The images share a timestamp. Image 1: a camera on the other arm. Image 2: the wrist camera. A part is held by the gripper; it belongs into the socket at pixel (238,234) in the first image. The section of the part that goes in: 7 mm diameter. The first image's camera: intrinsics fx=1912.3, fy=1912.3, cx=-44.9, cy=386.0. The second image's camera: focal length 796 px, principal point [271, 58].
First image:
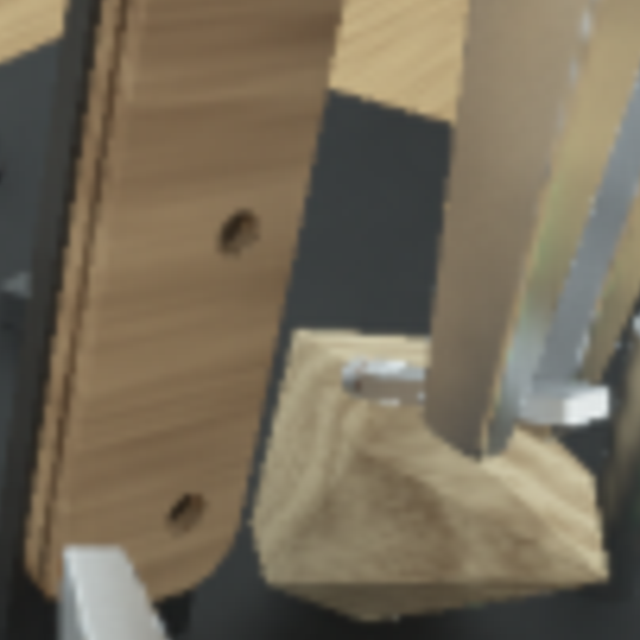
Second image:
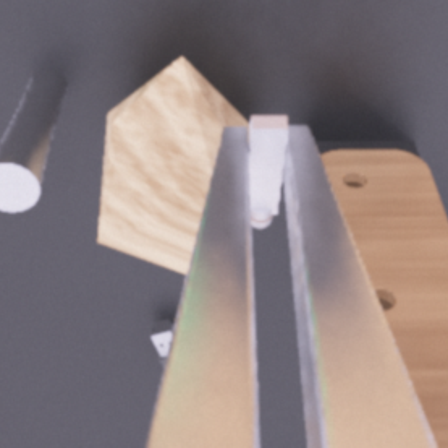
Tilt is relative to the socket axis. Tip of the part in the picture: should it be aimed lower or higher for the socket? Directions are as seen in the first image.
higher

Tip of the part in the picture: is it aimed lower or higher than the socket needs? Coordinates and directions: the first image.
lower

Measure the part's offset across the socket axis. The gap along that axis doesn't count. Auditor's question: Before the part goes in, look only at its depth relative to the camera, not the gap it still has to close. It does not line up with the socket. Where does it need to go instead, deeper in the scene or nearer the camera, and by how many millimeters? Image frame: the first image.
Nearer the camera, 40.8 mm

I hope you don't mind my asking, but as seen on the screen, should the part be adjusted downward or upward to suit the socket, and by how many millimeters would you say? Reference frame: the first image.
Upward, 9.0 mm

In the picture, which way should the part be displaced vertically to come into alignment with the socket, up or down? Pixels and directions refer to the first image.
Up

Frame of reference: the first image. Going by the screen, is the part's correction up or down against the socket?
The correction is up on the screen.

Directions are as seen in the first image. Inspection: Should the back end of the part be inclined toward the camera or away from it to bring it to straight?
The back end should be inclined 13° away from the camera.

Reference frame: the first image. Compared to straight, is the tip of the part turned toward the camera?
No
